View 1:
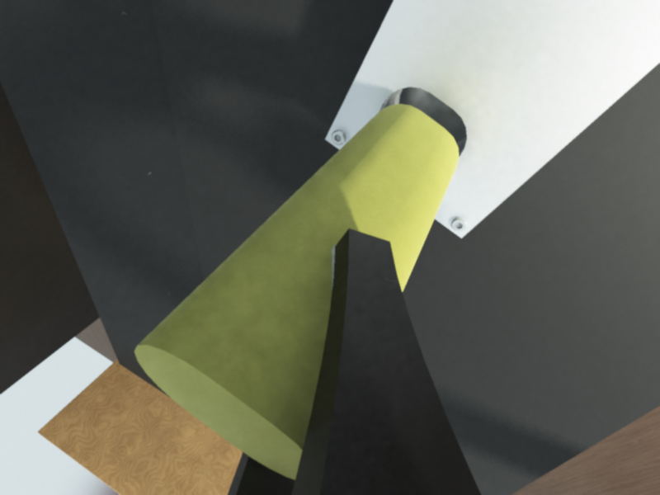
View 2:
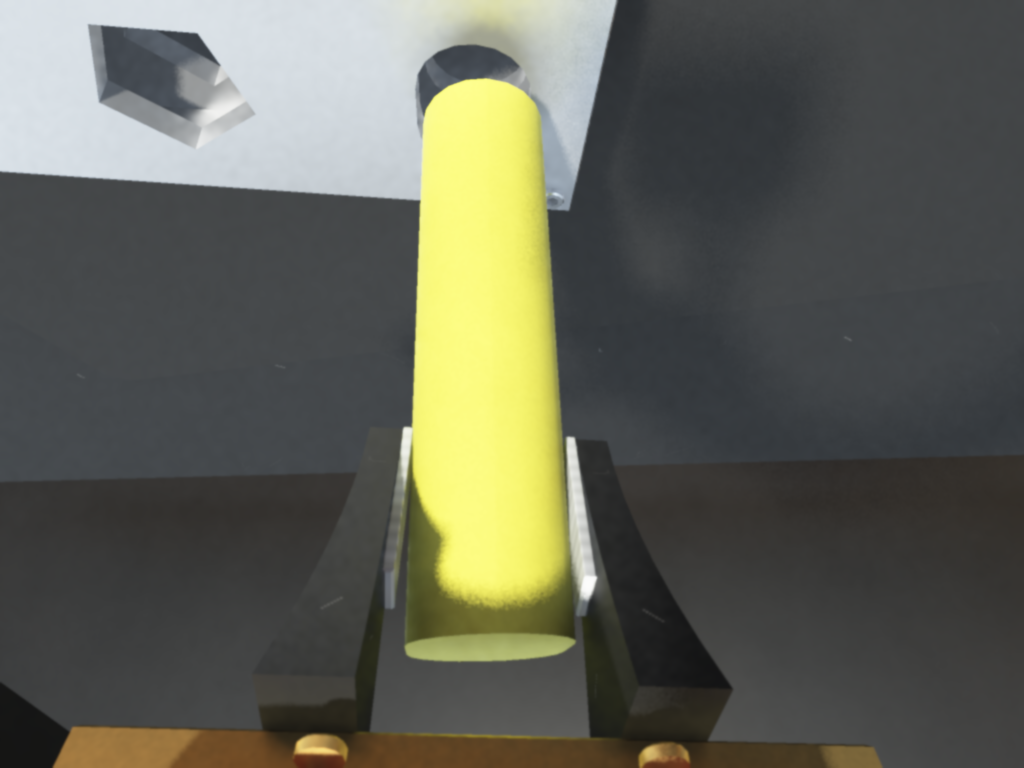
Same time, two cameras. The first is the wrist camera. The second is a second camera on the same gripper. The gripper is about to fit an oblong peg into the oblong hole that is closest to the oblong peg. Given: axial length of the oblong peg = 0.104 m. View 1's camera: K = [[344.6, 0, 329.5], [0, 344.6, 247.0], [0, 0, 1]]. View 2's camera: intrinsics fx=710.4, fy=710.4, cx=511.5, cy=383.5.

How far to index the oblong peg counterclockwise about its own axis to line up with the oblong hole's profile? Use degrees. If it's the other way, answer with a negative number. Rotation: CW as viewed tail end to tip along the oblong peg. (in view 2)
1

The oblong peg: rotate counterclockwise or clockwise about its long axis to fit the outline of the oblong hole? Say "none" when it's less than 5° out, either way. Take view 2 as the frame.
none

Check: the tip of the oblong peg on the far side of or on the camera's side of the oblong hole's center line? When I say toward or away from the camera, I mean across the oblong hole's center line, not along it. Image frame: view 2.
Camera's side

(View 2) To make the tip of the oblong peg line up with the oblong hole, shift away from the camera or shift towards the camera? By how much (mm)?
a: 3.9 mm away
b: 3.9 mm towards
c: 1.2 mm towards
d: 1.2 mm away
d

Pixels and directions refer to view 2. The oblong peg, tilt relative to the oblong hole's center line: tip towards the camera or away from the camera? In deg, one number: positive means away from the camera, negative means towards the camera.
1

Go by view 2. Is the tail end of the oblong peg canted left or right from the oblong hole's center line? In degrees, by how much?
3° right
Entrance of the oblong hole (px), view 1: (420, 131)
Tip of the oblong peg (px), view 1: (411, 148)
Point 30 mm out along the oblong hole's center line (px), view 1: (397, 161)
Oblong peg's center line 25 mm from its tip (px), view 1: (388, 180)
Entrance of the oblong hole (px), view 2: (472, 111)
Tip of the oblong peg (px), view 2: (481, 145)
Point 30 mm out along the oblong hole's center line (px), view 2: (465, 216)
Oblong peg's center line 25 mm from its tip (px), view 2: (482, 236)
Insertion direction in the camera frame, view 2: [0.02, -0.90, 0.44]
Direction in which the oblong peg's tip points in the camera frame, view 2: [-0.03, -0.89, 0.45]
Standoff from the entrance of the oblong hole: 11.0 mm
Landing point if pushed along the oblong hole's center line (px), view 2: (483, 108)
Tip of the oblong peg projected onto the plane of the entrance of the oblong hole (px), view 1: (418, 138)

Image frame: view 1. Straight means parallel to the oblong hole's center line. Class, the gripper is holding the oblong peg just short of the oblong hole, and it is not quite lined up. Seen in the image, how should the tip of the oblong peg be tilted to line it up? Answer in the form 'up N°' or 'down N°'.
down 3°

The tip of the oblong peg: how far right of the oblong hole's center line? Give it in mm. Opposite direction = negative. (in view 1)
-0.1
